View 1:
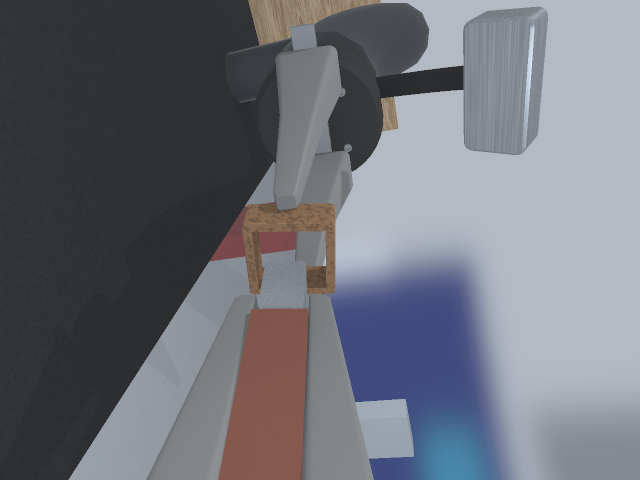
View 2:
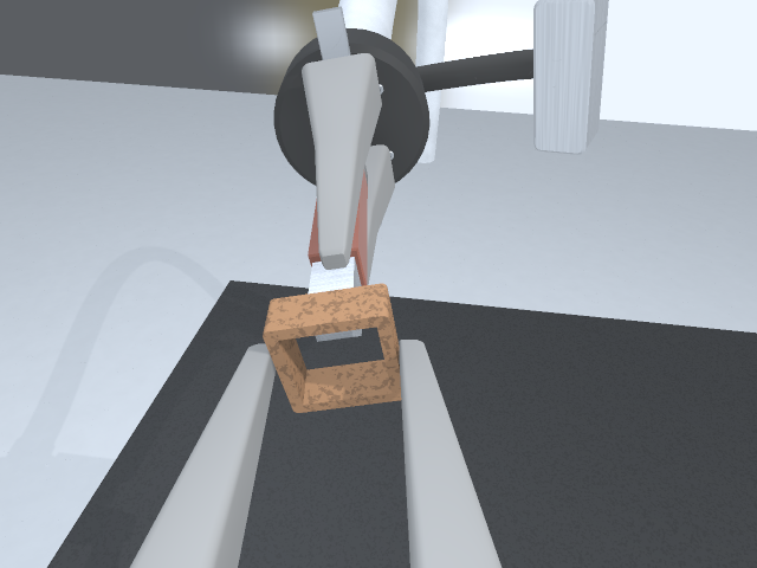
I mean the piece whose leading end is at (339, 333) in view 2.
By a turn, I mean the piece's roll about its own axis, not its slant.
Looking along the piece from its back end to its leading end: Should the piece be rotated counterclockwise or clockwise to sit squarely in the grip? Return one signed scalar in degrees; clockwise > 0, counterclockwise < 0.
8
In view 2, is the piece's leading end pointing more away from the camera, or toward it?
Away
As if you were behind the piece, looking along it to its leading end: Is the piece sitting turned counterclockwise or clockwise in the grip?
Counterclockwise
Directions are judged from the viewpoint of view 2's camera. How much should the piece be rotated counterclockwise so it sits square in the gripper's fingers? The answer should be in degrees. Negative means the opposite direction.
-8
